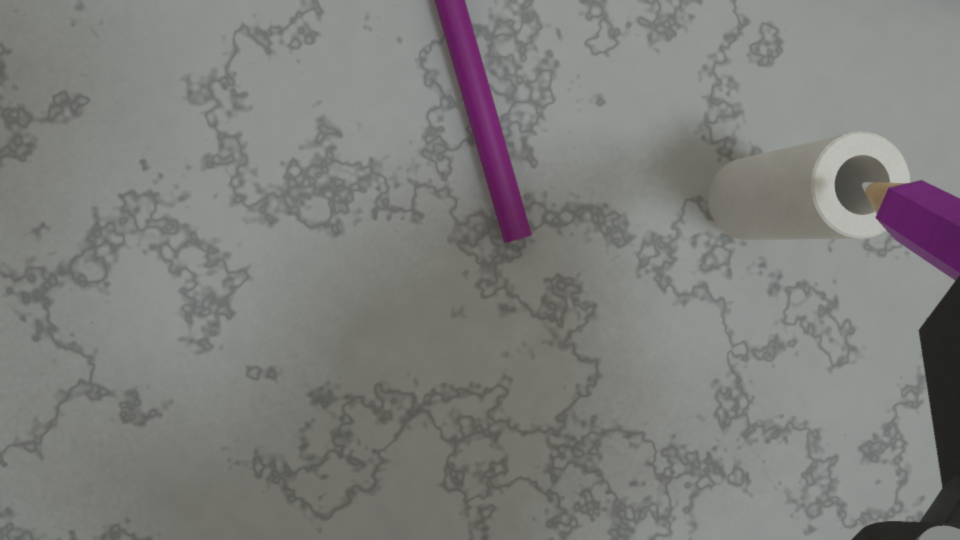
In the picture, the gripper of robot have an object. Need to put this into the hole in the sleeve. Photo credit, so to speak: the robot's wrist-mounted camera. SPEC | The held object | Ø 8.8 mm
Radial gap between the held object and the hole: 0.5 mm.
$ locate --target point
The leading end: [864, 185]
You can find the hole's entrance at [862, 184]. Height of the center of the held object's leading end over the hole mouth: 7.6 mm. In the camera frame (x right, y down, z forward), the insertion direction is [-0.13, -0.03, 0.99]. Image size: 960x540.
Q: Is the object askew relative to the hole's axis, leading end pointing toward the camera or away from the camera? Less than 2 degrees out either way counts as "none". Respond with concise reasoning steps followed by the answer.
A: Leading end at [864, 185]
20 mm back along its center line: [921, 218]
If it were straight, that would be at [952, 174]
The difference has a component of 29.0 px toward the camera
At about 6.99 px/mm, that's 29.0 / 6.99 = 4.1 mm
Its back end leans asin(4.1 / 20) = 12° that way, so its leading end points away from the camera
Answer: away
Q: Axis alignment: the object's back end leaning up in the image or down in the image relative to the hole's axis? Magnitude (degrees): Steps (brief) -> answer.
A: Leading end at [864, 185]
20 mm back along its center line: [921, 218]
If it were straight, that would be at [952, 174]
The difference has a component of 39.6 px down in the image
At about 7.57 px/mm, that's 39.6 / 7.57 = 5.2 mm
Its back end leans asin(5.2 / 20) = 15° that way, so its leading end points up in the image
Answer: down, 15 degrees
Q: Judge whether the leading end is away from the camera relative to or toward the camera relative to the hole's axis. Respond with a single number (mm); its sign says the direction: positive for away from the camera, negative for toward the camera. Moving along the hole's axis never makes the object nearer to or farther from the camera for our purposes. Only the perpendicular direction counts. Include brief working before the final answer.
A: Leading end at [864, 185], hole at [862, 184]
Gap along the axis ≈ 7.6 mm
Pushed straight in, it lands at [837, 188]
Its miss has a component of 24.9 px toward the camera
Scale that way ≈ 5.71 px/mm
Offset = 24.9 / 5.71 = 4.4 mm
Answer: -4.4
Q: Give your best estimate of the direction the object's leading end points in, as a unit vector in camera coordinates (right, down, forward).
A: [0.05, -0.31, 0.95]
